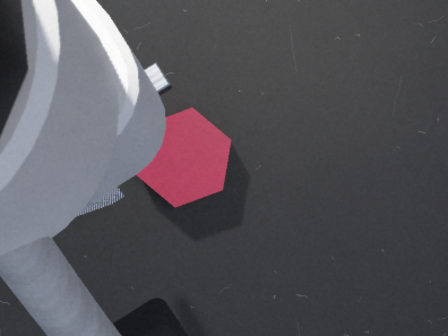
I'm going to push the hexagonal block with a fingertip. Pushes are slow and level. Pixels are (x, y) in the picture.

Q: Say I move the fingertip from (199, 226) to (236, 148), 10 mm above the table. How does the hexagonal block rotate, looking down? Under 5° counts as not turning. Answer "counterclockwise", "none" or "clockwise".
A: counterclockwise
